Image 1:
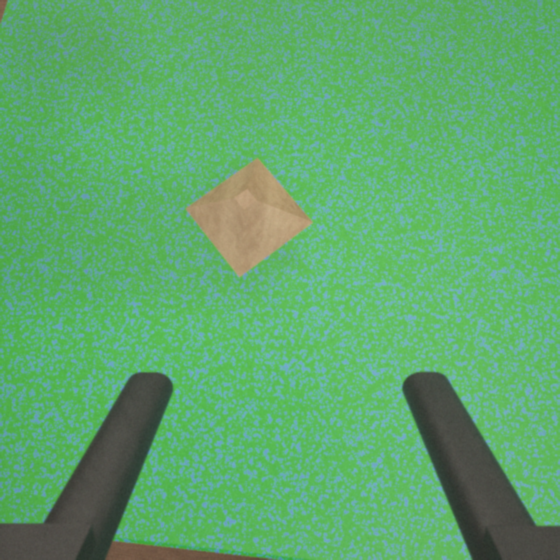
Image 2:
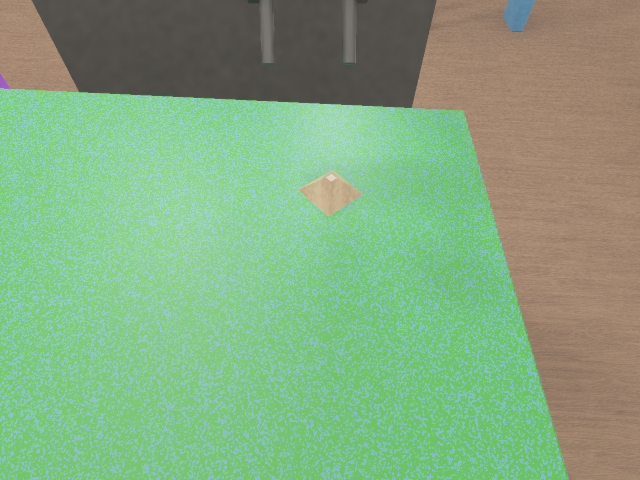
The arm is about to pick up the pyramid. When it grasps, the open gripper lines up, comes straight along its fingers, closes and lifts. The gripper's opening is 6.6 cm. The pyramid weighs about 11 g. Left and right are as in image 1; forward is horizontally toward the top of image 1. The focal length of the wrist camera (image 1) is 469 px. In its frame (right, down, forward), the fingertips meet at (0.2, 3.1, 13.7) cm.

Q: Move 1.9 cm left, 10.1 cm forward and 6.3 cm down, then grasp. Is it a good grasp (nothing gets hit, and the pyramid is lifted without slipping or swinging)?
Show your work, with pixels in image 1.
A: Open fingertips: (177, 174) and (315, 173)
Their height above the table: 2.5 cm
Way in: clear.
Between the pads: nothing. They close 0.4 cm to the side of it.
Answer: No

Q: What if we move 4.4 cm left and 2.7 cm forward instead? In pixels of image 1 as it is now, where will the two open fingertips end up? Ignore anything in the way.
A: (37, 294) and (250, 293)

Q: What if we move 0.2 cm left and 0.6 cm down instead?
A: (172, 385) and (389, 385)

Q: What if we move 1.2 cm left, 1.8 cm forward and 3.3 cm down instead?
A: (167, 338) and (345, 338)

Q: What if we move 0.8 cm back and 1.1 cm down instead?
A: (181, 413) and (394, 413)

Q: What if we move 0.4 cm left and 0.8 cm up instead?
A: (154, 383) and (393, 383)

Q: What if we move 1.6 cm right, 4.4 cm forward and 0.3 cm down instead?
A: (233, 245) and (438, 244)

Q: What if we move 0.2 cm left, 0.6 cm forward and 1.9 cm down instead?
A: (184, 368) and (381, 368)
